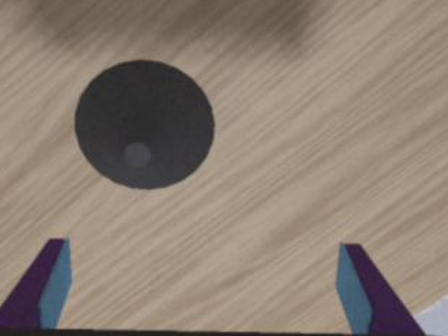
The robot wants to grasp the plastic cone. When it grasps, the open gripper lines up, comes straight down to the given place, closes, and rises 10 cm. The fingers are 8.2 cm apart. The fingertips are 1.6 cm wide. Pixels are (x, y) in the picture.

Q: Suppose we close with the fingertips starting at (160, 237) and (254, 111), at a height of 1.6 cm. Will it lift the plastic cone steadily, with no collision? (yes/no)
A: no
